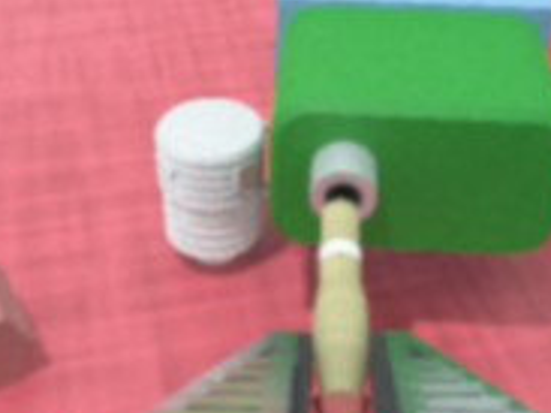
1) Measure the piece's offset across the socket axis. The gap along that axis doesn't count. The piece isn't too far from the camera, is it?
No, it isn't.

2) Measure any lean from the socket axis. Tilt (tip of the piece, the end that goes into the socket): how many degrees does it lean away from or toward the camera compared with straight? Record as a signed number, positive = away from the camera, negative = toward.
-2°
